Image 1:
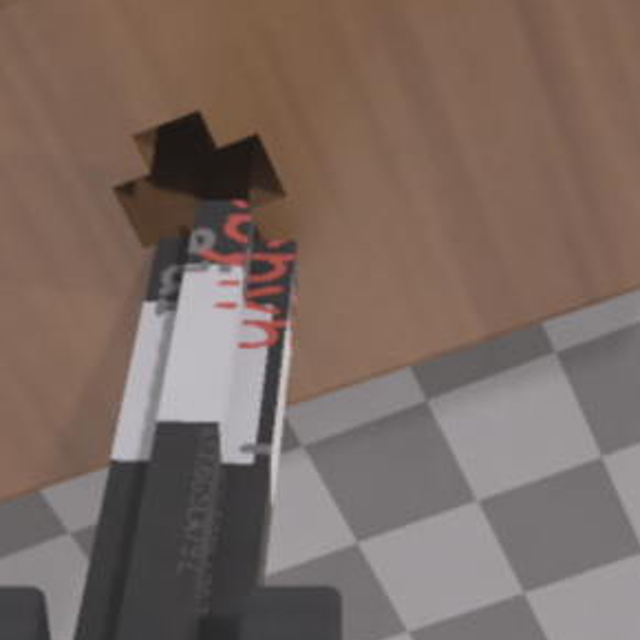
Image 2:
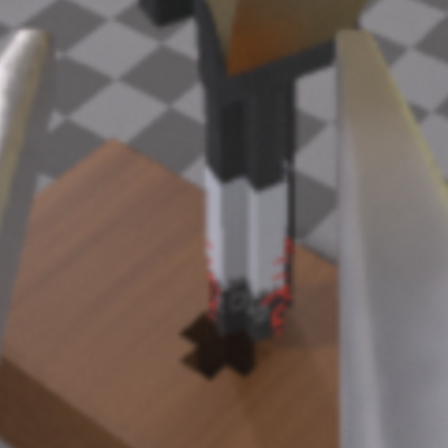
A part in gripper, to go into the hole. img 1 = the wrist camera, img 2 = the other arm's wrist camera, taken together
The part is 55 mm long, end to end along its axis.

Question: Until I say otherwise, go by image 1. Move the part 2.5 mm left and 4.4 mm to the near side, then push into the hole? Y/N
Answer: No. Turn the part 22 deg counterclockwise, as seen from its rear end. Then make that move, and push it straight in.
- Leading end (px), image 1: (228, 263)
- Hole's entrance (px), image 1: (199, 192)
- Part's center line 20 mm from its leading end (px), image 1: (201, 429)
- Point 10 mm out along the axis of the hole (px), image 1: (190, 266)
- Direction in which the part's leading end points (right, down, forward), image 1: [0.05, -0.70, 0.71]
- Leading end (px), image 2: (251, 310)
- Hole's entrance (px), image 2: (225, 343)
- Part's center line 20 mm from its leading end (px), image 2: (251, 197)
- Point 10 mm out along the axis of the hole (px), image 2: (221, 287)
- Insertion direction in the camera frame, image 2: [0.01, 0.82, 0.57]
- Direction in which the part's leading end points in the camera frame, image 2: [-0.02, 0.81, 0.59]
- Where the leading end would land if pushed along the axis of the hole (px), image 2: (251, 318)
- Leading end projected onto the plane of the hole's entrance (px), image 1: (229, 252)
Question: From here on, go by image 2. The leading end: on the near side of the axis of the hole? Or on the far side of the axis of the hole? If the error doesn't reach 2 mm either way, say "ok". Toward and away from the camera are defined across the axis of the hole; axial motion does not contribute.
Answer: Far side
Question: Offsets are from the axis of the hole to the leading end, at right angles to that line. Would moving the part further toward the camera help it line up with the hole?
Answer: Yes
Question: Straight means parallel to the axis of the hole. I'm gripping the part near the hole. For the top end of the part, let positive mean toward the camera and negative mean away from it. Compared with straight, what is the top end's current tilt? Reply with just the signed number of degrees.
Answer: 2
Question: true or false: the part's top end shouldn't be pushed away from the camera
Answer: false
